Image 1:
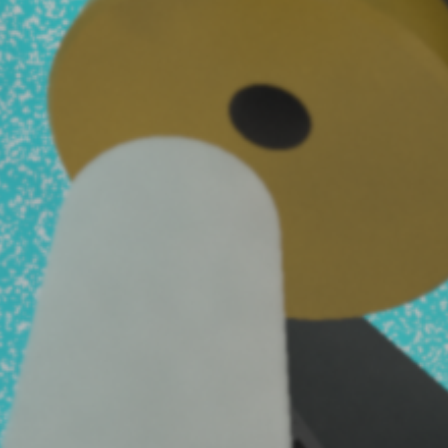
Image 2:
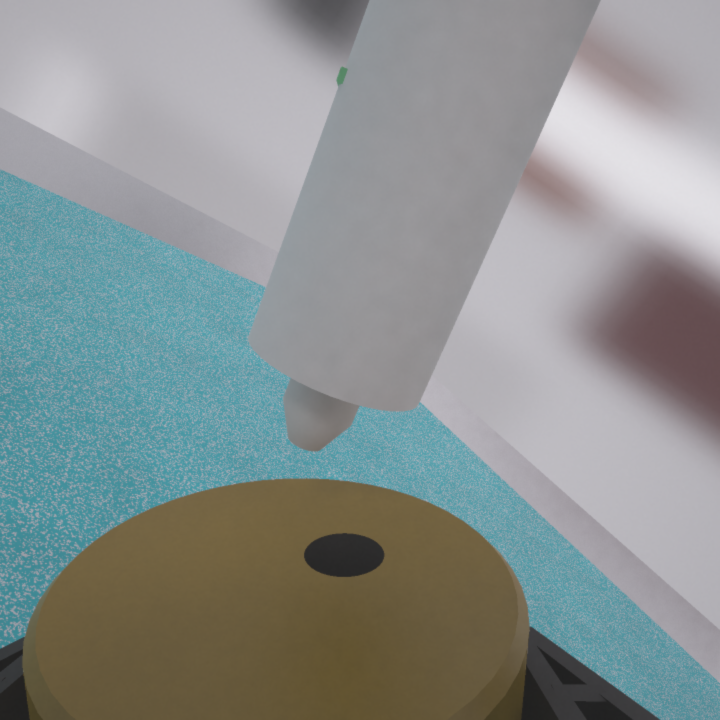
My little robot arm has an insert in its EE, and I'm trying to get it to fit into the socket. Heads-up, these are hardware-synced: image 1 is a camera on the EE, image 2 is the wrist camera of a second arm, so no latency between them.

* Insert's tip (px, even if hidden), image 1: (173, 180)
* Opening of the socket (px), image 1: (269, 117)
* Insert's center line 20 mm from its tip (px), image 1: (162, 300)
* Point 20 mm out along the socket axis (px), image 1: (212, 254)
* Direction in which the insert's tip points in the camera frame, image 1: [0.03, -0.43, 0.90]
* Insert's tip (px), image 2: (304, 441)
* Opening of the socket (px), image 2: (344, 553)
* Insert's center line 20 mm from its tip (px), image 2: (369, 281)
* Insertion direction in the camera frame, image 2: [-0.01, 0.97, 0.24]
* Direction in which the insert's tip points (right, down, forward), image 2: [-0.37, 0.89, 0.25]
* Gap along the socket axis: 12 mm
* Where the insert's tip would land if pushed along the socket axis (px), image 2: (305, 532)
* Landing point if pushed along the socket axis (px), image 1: (208, 107)
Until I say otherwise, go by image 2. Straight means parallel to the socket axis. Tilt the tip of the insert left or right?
Right
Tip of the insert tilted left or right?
Left
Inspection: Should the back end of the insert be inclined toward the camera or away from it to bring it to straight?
The back end should be inclined 3° away from the camera.
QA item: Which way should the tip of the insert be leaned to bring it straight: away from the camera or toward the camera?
The tip should be leaned 3° toward the camera.
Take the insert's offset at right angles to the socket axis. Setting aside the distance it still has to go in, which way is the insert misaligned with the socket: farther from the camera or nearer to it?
Farther
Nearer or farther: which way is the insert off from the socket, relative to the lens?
Farther
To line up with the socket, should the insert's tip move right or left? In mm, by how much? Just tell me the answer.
4 mm right
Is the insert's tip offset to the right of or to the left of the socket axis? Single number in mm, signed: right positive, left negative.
-4
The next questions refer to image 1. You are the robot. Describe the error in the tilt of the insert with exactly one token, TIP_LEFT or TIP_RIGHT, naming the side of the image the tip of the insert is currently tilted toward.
TIP_LEFT
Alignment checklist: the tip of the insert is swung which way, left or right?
left
